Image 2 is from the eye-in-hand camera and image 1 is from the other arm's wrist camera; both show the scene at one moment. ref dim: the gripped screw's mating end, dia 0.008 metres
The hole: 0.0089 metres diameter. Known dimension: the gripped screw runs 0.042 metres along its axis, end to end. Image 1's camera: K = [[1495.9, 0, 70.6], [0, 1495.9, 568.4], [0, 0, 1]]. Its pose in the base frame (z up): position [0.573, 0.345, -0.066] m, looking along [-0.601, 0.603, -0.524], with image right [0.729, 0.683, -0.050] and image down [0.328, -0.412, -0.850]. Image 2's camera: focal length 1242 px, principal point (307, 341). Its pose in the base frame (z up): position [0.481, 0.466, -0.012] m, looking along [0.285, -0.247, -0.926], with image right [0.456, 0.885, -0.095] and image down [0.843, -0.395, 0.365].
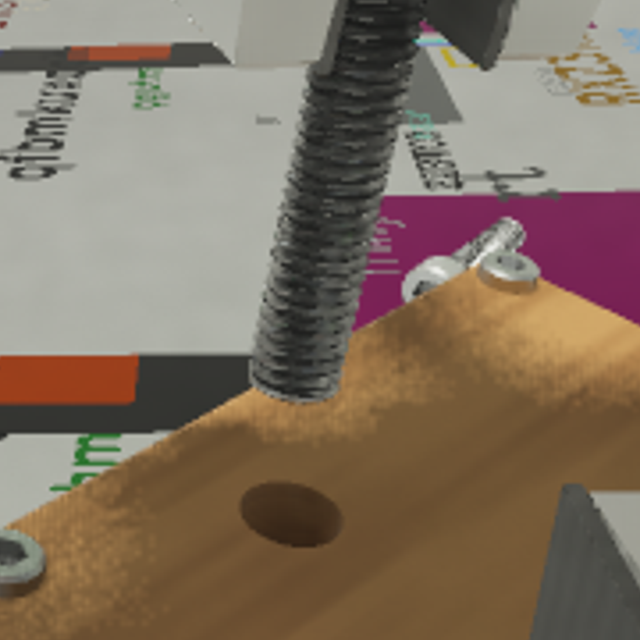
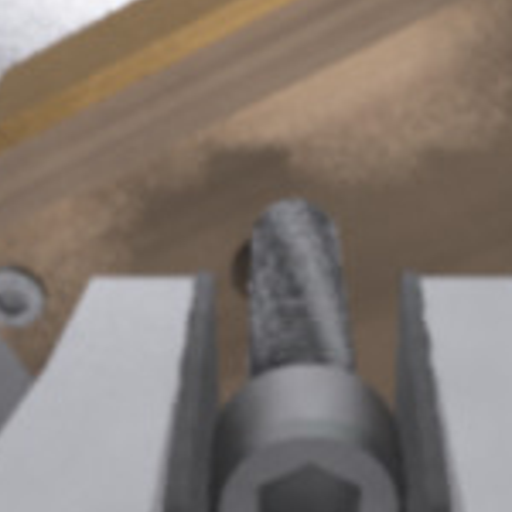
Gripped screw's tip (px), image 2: (294, 238)

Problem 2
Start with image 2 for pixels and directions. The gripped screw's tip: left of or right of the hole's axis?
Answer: Right
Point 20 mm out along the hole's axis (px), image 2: (271, 387)
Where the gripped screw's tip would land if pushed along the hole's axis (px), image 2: (295, 200)

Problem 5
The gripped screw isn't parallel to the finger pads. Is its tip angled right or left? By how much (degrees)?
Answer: 2 degrees left
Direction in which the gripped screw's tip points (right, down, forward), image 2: [-0.03, -0.47, 0.88]
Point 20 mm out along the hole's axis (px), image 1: (345, 306)
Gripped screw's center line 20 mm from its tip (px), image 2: (300, 341)

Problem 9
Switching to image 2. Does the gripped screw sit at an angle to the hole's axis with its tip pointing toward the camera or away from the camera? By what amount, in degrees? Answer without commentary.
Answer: 5 degrees away

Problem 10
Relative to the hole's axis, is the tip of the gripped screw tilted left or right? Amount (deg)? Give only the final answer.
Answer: 1 degree left
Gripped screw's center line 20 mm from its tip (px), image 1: (341, 154)
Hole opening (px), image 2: (274, 272)
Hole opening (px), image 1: (291, 513)
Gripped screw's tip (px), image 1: (292, 383)
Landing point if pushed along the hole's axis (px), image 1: (274, 456)

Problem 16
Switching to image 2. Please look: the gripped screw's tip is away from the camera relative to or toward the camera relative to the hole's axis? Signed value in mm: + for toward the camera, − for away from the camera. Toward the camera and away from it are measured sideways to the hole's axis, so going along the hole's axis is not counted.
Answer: 8
